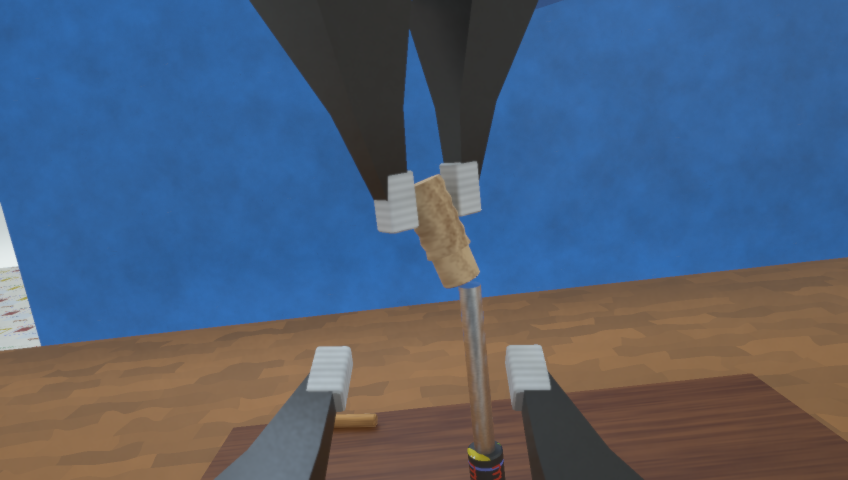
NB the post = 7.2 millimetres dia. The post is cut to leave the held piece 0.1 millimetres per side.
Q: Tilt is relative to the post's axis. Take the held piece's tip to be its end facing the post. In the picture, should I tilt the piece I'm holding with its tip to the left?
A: Yes
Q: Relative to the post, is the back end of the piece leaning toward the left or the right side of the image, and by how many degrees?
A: Toward the left side, 17.7 degrees
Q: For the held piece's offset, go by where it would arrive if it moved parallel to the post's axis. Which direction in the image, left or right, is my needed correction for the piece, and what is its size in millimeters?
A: Right, 2.2 mm
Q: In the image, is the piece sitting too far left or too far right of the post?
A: Left
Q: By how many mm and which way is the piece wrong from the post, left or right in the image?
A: 2.2 mm left
